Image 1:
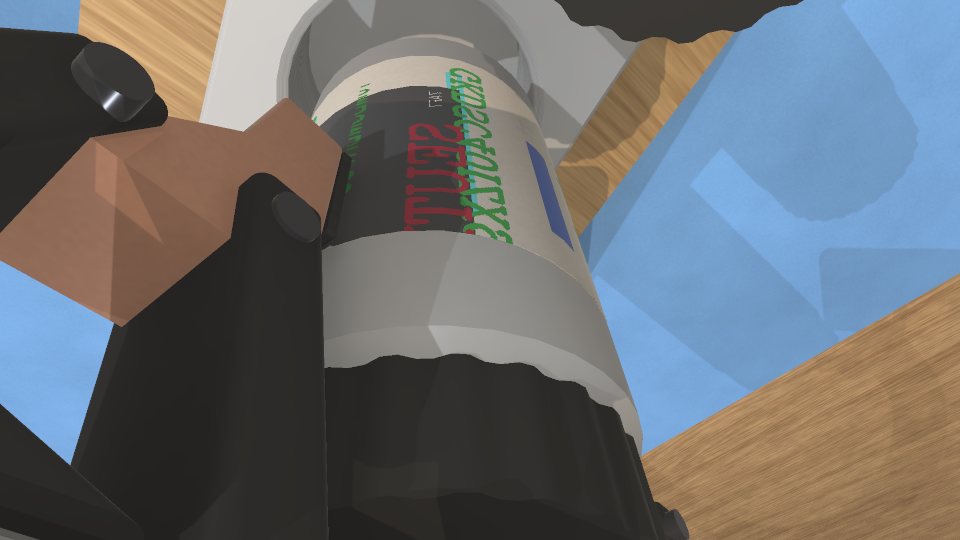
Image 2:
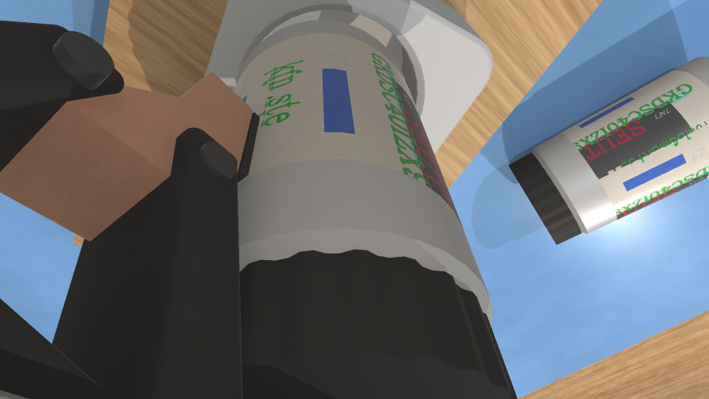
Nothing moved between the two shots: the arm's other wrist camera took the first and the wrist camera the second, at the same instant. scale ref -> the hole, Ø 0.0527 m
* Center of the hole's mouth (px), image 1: (413, 114)
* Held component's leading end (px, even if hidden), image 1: (427, 149)
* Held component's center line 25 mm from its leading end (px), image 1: (427, 218)
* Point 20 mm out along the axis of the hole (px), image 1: (411, 160)
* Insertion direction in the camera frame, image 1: [-0.07, -0.64, 0.76]
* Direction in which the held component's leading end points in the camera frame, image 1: [-0.07, -0.64, 0.76]
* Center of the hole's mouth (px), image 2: (332, 103)
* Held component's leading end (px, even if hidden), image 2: (323, 104)
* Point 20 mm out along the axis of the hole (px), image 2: (334, 138)
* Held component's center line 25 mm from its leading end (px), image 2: (324, 154)
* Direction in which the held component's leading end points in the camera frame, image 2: [-0.07, -0.64, 0.76]
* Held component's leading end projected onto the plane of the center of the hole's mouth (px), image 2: (322, 91)
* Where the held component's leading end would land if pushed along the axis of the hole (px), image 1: (427, 131)
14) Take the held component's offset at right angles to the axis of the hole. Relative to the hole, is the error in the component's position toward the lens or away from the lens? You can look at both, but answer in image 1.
Away from the lens
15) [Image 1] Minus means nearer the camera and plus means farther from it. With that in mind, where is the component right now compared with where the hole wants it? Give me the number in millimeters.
+4 mm
